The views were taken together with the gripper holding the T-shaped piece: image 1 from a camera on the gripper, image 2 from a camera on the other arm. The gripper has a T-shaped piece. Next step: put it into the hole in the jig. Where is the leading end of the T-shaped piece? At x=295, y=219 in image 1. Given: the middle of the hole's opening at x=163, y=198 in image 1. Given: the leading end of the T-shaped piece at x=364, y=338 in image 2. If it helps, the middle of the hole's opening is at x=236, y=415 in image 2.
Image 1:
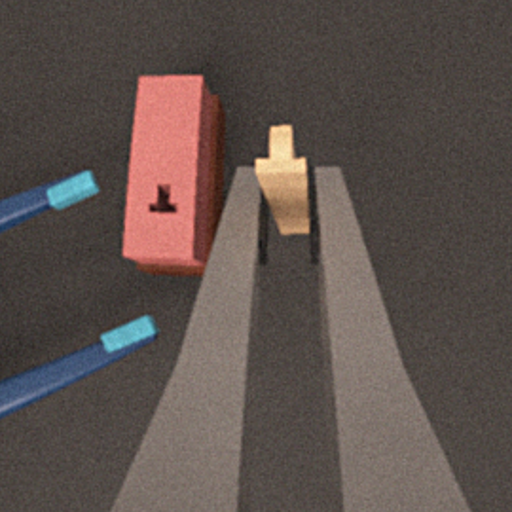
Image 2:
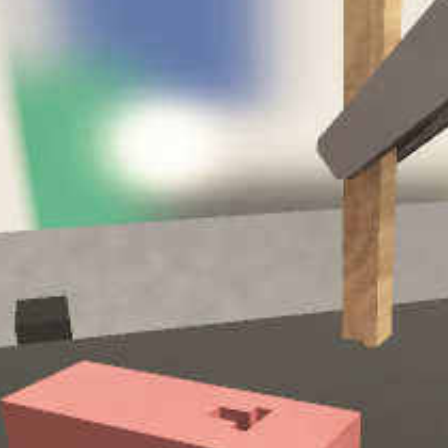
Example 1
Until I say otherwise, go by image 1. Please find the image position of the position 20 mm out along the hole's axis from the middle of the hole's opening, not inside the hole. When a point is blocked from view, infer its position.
x=146, y=183
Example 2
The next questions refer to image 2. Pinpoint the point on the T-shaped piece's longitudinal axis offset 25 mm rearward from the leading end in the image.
x=366, y=225
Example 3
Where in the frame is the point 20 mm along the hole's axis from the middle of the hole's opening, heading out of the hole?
x=230, y=308
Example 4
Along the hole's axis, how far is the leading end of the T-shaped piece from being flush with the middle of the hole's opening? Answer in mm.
2 mm
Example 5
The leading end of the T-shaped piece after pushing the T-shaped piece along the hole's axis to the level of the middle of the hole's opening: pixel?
x=364, y=347
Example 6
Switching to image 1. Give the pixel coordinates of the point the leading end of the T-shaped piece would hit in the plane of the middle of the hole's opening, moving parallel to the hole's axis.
x=295, y=220
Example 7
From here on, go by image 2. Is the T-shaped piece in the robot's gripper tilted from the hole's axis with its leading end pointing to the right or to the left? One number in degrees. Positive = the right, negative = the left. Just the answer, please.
0.6
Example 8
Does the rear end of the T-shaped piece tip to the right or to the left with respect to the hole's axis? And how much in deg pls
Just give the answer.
0.6° left
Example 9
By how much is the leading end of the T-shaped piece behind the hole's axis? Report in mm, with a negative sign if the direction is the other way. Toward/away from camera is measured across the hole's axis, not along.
36
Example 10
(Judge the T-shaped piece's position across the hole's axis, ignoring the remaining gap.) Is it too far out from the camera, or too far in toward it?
Too far out from the camera, 36 mm.
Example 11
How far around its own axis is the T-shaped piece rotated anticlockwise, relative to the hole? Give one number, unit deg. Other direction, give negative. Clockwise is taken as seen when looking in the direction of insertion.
0.0
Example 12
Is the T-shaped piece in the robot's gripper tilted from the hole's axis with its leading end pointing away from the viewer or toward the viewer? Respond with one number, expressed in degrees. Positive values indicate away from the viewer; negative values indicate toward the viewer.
1.2
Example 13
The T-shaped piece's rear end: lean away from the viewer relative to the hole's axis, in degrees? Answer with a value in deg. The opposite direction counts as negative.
-1.2
